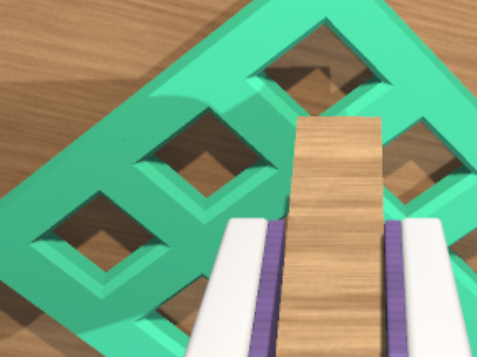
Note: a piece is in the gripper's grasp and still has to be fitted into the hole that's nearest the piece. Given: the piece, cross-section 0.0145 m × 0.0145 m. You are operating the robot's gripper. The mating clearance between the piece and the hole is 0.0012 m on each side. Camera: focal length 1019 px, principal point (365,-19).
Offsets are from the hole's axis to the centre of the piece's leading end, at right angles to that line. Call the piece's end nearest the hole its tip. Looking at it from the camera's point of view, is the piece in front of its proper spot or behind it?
behind

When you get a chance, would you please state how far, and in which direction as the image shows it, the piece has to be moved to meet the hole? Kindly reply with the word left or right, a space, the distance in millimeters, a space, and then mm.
left 2.8 mm

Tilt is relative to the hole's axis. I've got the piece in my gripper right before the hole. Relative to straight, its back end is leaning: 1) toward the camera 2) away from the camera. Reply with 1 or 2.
2

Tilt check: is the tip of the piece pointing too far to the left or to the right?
right
